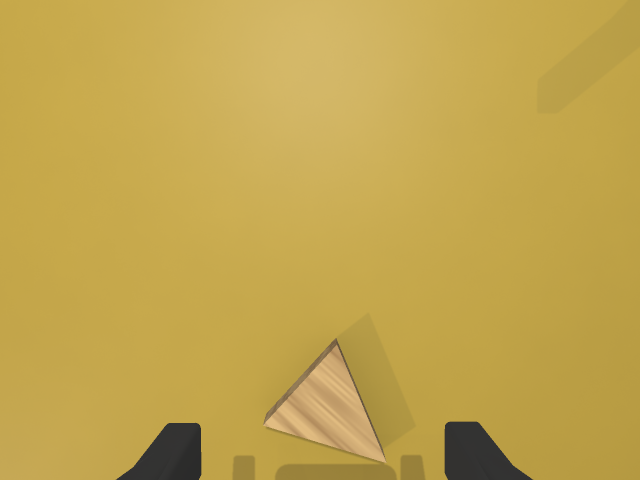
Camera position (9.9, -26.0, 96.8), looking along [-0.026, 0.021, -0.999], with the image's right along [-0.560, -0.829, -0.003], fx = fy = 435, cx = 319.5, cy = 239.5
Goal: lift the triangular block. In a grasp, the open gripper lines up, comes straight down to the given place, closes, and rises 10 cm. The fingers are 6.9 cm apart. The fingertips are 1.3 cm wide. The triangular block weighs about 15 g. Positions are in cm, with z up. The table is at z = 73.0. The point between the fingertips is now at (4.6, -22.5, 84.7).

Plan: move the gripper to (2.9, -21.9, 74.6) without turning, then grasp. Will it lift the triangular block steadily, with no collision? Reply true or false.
false

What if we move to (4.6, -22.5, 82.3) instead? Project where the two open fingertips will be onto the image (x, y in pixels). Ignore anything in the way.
(221, 413) and (424, 412)

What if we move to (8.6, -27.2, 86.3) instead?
(250, 241) and (535, 239)

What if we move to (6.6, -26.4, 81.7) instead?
(285, 298) and (483, 297)

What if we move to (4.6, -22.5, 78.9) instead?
(239, 378) and (405, 377)
